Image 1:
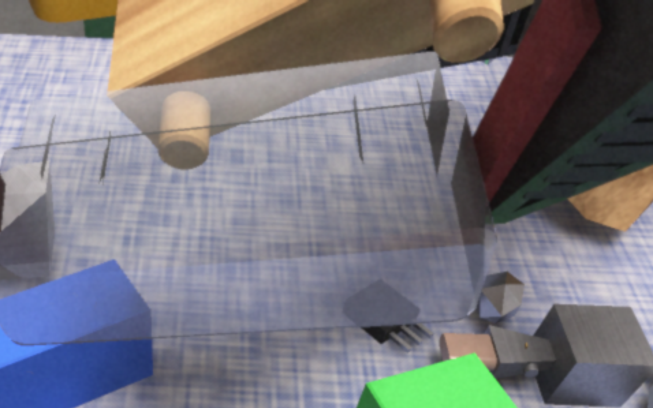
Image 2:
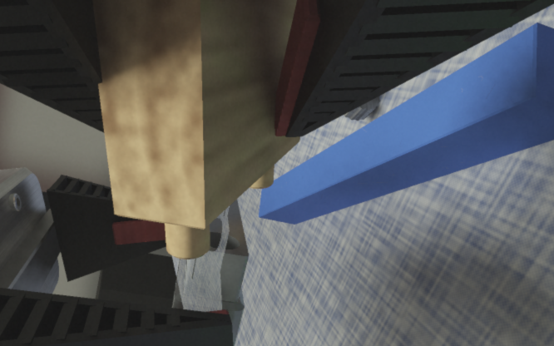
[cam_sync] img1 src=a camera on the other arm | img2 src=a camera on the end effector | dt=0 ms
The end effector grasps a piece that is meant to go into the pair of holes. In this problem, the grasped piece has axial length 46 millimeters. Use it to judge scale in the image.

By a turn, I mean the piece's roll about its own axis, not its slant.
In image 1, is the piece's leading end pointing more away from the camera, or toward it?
Toward

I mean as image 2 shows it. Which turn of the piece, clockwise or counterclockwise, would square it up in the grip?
Counterclockwise

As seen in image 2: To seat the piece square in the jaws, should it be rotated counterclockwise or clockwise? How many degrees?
23.4° counterclockwise
